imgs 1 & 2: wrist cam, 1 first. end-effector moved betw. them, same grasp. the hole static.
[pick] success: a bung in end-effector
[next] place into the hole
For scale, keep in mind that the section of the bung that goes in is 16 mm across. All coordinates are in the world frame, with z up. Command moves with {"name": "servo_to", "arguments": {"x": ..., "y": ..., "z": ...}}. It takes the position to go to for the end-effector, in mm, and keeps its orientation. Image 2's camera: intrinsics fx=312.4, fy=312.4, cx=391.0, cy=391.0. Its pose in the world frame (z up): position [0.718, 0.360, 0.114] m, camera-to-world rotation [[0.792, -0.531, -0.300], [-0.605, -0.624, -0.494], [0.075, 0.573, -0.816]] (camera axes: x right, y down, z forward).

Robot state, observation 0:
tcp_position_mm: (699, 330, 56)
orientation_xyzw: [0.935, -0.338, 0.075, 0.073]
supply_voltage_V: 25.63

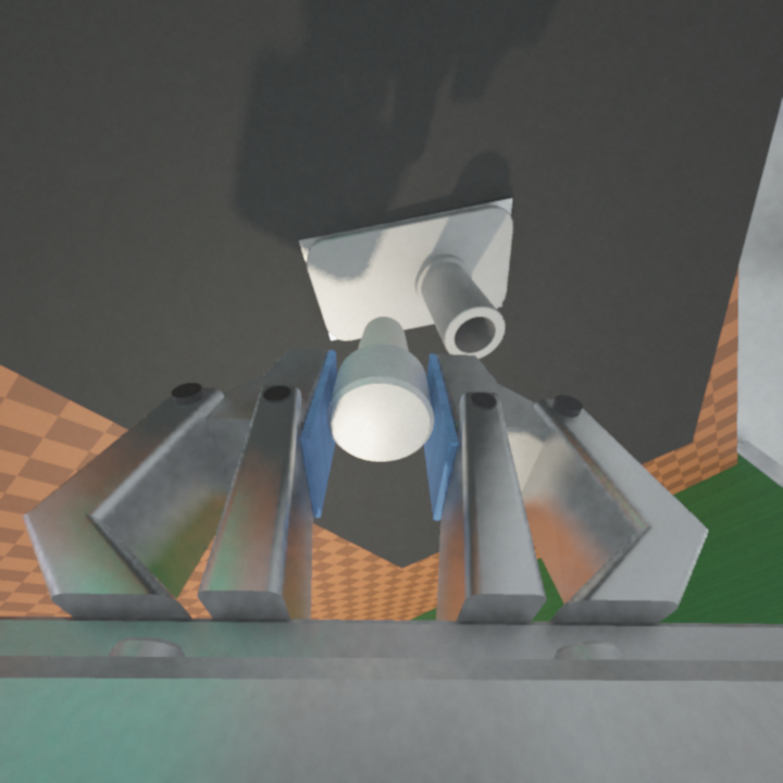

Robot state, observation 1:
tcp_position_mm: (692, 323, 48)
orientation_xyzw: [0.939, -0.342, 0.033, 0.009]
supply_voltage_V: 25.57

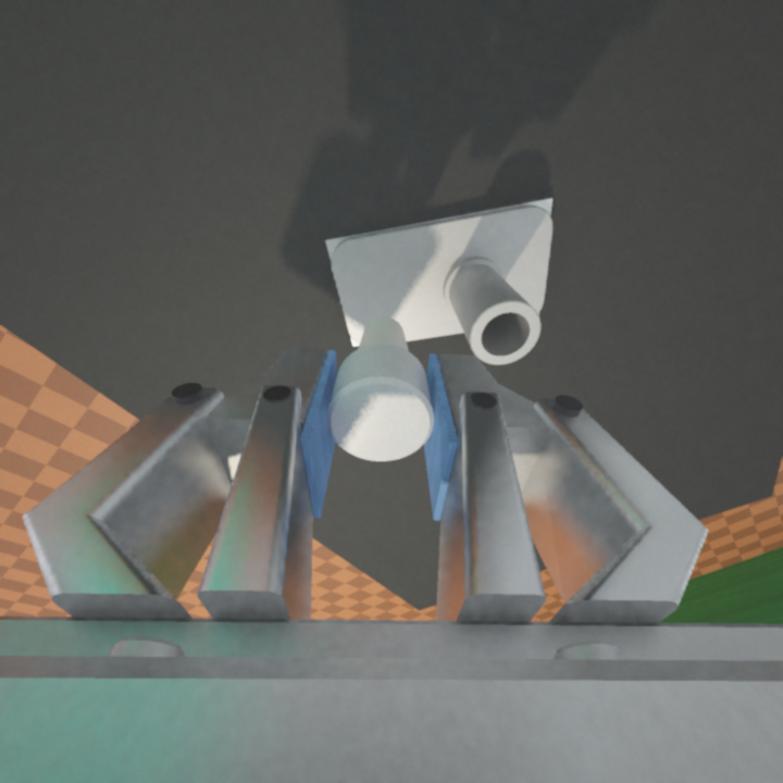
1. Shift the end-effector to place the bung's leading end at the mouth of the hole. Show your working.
Now at (692, 323, 48)
Move by (32, -26, 0)
x: 692 + 32 = 724
y: 323 - 26 = 297
z: 48 + 0 = 48
Final answer: {"name": "servo_to", "arguments": {"x": 724, "y": 297, "z": 48}}
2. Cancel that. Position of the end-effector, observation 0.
(699, 330, 56)
